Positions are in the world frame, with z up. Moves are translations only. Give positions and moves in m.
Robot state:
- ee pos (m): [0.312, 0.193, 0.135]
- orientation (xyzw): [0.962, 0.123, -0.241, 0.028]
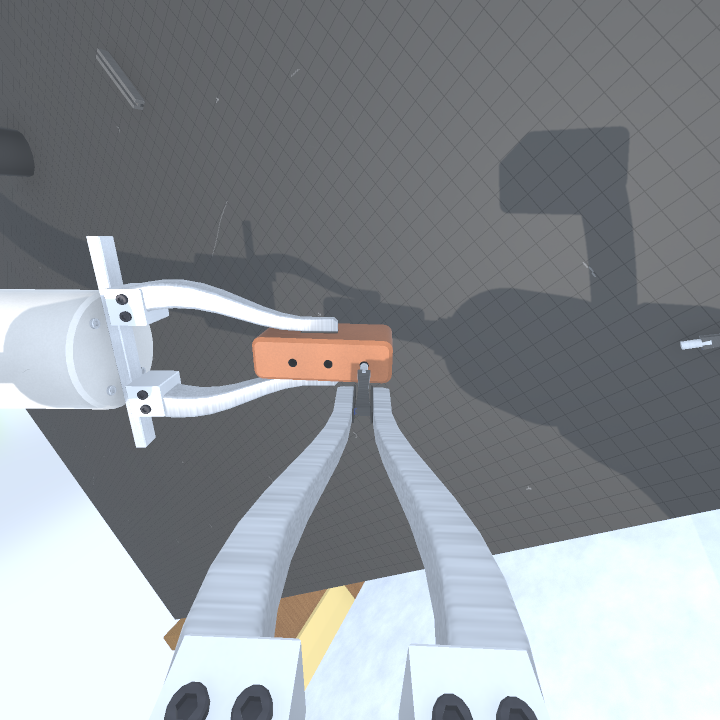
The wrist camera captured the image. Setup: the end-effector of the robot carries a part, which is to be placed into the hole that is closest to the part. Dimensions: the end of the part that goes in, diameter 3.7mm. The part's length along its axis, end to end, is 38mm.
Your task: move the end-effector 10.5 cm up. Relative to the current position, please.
[0.000, 0.000, 0.105]
